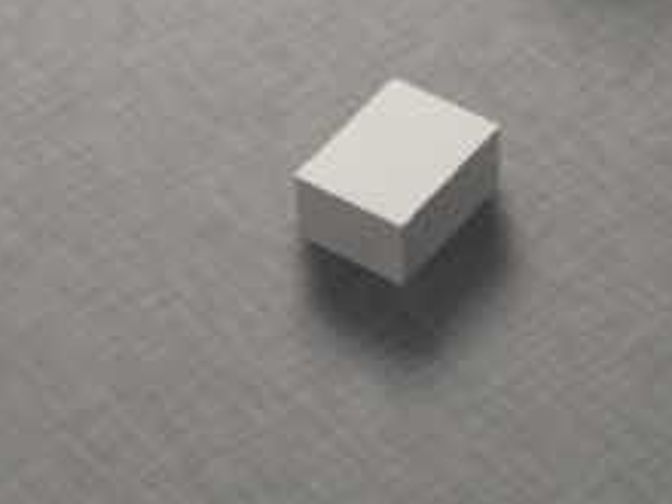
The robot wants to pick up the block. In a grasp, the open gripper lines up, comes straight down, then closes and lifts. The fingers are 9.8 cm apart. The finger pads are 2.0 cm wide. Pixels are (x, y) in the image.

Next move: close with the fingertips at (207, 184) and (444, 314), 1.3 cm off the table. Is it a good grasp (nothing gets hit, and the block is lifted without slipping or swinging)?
No
